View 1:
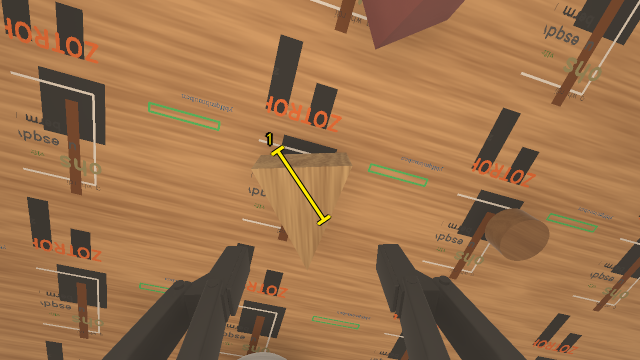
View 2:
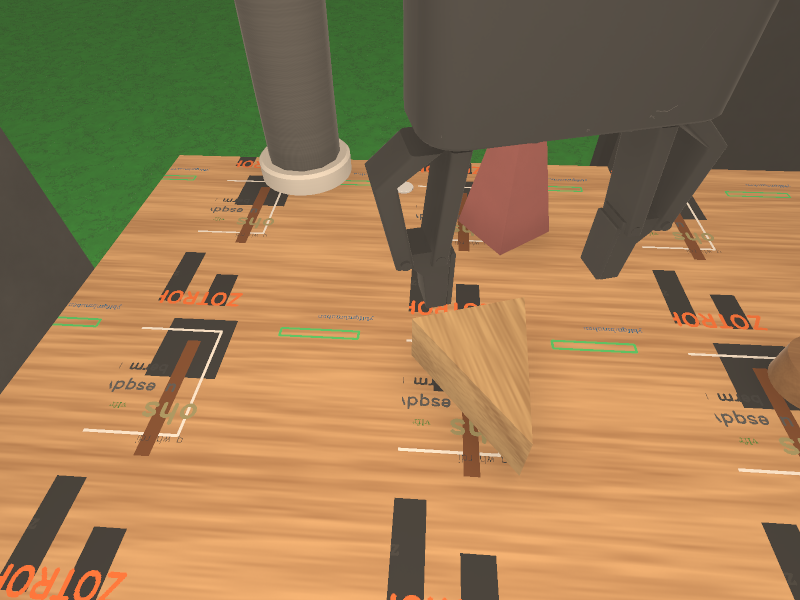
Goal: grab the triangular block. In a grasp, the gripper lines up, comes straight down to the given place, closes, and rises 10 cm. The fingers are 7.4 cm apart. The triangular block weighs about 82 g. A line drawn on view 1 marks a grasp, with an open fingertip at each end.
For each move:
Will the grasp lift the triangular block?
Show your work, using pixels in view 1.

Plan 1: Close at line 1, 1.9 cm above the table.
Open fingertips: (277, 150) and (324, 220)
Way in: a finger hits the triangular block at (316, 236).
Answer: No.
